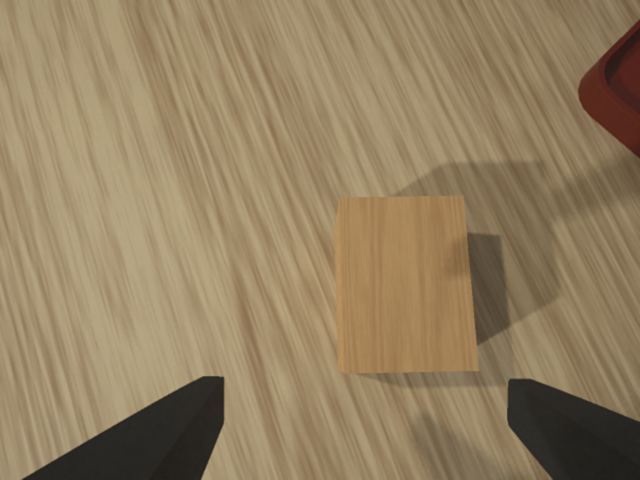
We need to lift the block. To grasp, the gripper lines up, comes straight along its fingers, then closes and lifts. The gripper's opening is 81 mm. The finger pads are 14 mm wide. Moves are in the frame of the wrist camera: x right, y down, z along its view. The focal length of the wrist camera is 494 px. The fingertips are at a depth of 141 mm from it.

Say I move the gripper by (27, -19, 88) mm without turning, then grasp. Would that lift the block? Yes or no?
No
